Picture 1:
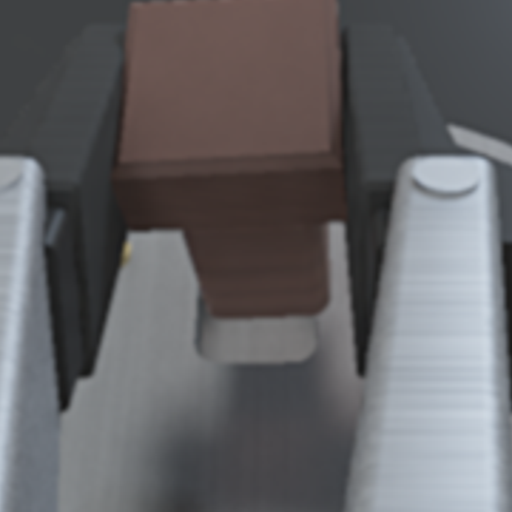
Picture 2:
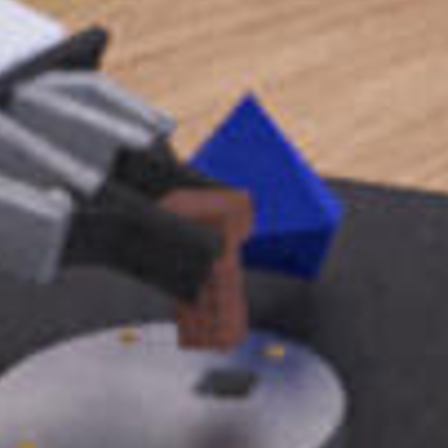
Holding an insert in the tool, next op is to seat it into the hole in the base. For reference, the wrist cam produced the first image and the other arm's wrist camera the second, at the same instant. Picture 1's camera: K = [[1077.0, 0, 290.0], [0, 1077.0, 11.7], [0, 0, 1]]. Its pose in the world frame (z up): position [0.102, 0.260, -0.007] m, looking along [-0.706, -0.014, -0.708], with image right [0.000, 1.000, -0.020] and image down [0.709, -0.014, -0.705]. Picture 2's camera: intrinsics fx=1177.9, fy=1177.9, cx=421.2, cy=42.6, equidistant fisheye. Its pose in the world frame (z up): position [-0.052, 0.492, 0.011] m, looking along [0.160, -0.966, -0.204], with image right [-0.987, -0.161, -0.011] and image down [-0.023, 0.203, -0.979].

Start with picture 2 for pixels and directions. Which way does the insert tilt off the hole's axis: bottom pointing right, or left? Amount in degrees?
2.4° right
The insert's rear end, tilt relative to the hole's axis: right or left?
left
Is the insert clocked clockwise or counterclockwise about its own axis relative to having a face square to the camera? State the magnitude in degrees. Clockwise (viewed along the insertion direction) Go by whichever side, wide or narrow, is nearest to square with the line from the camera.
Unclear from this view: somewhere between 46.0° clockwise and 10.0° clockwise. I'd look again from closer, or from another side.
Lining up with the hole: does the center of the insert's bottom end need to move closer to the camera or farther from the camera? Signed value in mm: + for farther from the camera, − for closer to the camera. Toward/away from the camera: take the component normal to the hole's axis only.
1
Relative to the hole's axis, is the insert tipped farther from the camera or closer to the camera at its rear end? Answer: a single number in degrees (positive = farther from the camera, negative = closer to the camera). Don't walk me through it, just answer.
5.2
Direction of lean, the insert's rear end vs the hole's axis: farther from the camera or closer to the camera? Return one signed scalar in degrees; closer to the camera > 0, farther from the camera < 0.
-5.2
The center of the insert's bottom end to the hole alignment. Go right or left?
right
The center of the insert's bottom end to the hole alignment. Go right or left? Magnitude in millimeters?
2 mm right
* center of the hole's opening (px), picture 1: (256, 305)
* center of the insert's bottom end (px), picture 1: (268, 260)
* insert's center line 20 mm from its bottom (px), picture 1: (247, 162)
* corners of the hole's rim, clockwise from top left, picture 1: (199, 254), (315, 253), (317, 361), (192, 362)
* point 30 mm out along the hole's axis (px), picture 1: (243, 154)
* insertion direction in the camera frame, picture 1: [0.02, 0.71, 0.71]
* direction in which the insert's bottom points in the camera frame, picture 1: [0.09, 0.65, 0.75]
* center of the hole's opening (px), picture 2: (225, 383)
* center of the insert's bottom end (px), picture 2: (213, 340)
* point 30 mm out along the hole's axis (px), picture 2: (216, 269)
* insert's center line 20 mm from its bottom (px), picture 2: (203, 259)
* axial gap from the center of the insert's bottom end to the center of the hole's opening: 13 mm
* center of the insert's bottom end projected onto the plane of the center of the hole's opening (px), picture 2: (217, 387)
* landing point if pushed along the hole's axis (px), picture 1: (272, 317)
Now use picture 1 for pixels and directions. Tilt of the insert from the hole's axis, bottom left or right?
right
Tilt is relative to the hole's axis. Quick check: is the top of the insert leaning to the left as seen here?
Yes.
